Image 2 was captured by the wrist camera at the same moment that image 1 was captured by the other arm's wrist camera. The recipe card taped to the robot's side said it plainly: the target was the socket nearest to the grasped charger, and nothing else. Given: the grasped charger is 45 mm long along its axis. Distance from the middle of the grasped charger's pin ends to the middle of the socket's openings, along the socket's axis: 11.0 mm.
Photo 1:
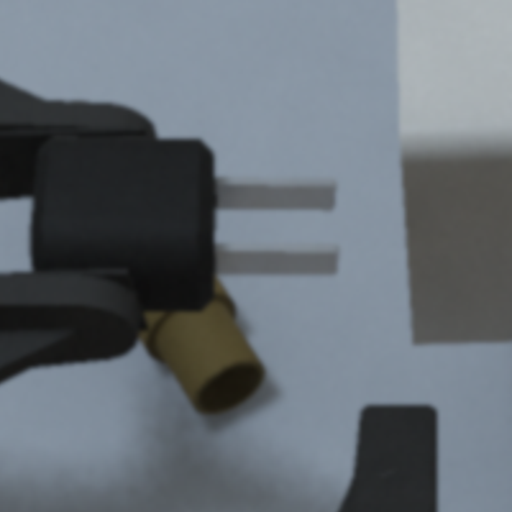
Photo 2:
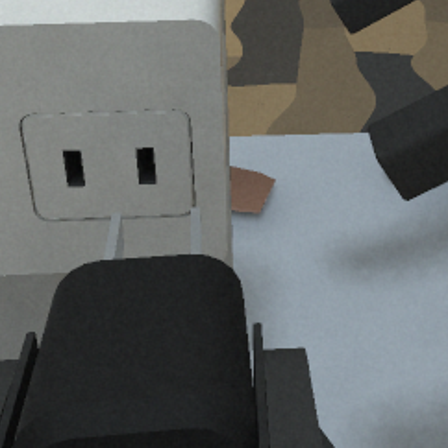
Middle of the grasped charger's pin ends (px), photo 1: [336, 226]
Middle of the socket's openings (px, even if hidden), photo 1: [405, 165]
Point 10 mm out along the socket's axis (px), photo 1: [342, 167]
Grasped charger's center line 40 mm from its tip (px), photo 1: [72, 224]
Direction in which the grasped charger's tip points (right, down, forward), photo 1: [0.99, 0.00, 0.14]
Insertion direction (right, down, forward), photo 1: [1.00, -0.03, 0.00]
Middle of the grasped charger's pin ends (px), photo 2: [157, 225]
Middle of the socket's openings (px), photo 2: [110, 167]
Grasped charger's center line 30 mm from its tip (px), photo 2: [146, 375]
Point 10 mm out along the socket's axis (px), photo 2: [101, 207]
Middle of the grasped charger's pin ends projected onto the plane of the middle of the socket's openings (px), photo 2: [162, 181]
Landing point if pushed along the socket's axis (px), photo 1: [407, 224]
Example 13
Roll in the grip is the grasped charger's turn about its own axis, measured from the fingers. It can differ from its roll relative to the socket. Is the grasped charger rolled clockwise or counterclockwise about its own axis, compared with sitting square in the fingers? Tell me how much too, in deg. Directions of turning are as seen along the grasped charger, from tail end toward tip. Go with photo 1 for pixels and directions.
0°
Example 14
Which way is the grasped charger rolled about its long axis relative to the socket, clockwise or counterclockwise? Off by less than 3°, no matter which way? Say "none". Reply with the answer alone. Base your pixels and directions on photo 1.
none
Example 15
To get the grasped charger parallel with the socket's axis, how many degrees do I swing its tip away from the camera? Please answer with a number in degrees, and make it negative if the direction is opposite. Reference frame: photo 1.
-8
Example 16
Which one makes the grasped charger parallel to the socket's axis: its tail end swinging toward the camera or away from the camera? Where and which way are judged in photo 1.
Away
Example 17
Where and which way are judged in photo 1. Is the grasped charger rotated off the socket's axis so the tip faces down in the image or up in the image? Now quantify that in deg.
Down, 3°
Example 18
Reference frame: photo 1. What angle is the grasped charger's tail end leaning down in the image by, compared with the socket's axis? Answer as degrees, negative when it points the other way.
-3
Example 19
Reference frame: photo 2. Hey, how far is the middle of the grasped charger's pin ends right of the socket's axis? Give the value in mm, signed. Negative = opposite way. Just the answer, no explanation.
+9.6
